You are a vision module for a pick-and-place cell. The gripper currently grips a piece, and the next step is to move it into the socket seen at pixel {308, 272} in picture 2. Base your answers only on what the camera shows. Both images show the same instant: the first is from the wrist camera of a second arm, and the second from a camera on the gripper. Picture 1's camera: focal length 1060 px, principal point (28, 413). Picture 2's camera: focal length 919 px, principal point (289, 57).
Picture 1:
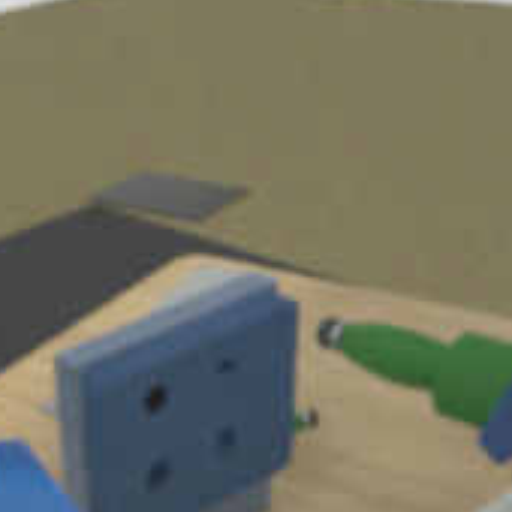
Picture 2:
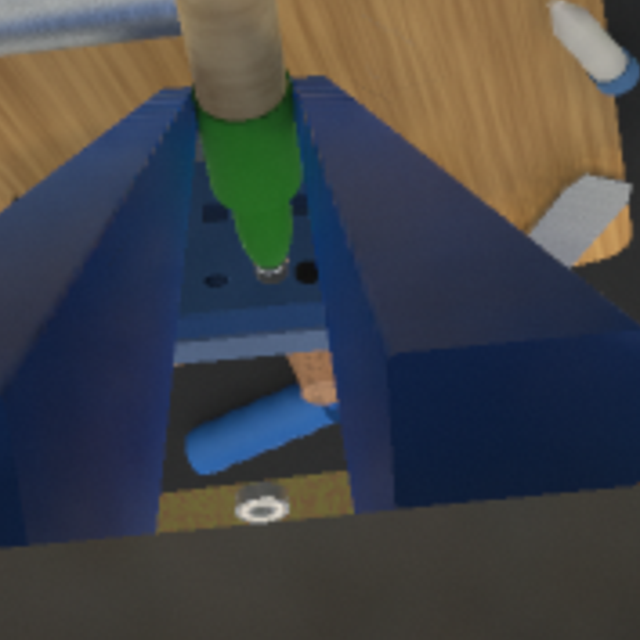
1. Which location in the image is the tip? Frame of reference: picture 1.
(325, 331)
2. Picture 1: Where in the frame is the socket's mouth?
(156, 398)
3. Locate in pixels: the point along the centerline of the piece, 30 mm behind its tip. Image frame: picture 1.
(465, 376)
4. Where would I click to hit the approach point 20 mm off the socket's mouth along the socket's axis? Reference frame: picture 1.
(217, 431)
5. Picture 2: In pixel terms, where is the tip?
(272, 271)
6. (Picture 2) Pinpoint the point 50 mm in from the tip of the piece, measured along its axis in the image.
(241, 89)
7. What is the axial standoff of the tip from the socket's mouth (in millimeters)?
41.2 mm
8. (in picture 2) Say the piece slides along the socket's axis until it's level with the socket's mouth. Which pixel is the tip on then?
(283, 383)
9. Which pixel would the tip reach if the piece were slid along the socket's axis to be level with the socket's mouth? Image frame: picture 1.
(181, 272)
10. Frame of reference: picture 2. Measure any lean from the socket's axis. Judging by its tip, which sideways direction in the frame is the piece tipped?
Right
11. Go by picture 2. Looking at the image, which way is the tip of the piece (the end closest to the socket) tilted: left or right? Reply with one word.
right
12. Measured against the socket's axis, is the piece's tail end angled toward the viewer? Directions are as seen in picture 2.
Yes
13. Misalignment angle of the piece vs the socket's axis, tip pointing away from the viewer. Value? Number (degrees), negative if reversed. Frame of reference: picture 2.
3
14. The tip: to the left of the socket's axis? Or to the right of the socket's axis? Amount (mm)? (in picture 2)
Left, 7.9 mm
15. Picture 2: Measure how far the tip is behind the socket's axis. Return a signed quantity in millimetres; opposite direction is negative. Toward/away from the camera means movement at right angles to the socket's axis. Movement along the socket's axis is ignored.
-29.3
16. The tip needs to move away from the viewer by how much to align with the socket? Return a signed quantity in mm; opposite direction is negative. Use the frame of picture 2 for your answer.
29.3
